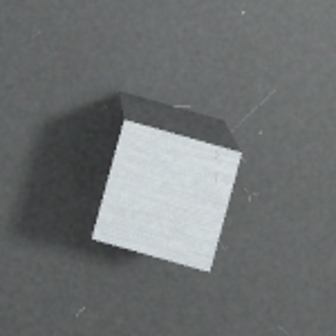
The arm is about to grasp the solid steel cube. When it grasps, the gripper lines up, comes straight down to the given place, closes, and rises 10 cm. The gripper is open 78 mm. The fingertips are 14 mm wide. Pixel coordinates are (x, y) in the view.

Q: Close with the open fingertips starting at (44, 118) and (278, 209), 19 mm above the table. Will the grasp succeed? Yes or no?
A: Yes
